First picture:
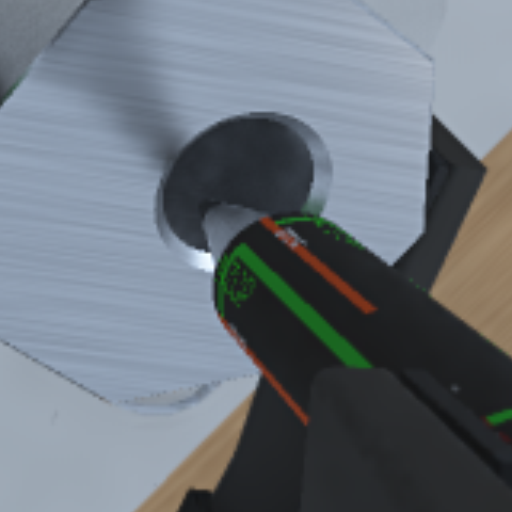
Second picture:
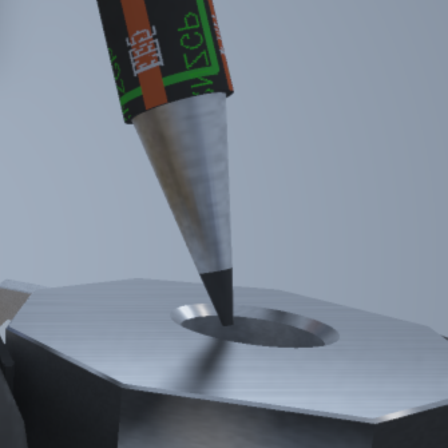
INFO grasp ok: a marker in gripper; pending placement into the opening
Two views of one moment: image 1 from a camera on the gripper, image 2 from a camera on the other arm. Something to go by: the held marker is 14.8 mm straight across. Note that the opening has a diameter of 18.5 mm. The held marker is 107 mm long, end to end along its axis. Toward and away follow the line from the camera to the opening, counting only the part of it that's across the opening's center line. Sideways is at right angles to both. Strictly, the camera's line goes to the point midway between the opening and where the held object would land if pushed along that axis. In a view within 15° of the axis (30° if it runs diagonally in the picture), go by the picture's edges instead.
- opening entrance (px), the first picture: [243, 194]
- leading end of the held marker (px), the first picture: [204, 205]
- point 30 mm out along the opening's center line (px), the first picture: [361, 340]
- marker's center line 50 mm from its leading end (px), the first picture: [352, 345]
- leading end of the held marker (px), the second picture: [228, 325]
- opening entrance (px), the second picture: [250, 323]
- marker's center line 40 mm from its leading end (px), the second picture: [165, 55]
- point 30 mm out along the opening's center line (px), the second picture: [274, 113]
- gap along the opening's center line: 0.4 mm
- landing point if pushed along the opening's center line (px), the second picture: [227, 327]
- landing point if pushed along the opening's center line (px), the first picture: [203, 203]
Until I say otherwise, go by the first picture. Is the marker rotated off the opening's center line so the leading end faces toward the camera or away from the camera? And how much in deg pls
away, 18°
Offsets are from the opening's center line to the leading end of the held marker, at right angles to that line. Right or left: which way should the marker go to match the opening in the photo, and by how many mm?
Right, 4.3 mm
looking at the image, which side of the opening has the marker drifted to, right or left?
left
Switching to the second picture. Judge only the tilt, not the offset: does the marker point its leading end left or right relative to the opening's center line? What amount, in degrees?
right, 17°
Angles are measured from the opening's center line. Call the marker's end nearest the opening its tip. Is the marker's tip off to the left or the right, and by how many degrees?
The right, 17°
